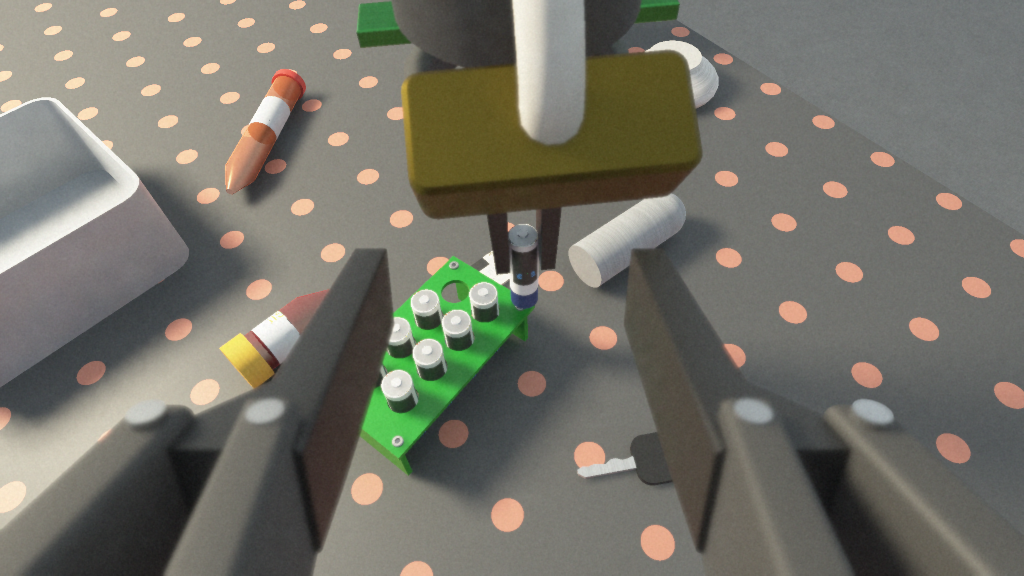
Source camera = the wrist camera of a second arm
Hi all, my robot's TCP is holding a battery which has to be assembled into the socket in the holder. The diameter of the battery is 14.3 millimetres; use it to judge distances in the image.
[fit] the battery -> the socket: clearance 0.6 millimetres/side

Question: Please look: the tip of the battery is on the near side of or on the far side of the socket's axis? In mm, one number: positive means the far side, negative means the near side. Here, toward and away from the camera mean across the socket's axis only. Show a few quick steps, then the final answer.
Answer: Bottom at (524, 297), socket at (455, 291)
Gap along the axis ≈ 7.6 mm
Pushed straight in, it lands at (524, 306)
Its miss has a component of 22.2 px to the near side
Scale that way ≈ 1.51 px/mm
Offset = 22.2 / 1.51 = 14.7 mm
Final answer: -14.7

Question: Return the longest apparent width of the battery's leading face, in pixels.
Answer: 27

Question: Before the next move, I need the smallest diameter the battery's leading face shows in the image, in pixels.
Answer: 22

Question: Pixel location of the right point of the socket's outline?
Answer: (469, 289)

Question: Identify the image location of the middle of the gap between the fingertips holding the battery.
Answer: (523, 256)

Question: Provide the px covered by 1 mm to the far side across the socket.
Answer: 1.5

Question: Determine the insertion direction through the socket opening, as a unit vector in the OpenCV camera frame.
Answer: [0.04, 0.59, 0.80]

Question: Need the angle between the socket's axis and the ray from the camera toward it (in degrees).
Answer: 36

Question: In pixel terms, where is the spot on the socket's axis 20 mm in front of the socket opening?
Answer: (451, 268)
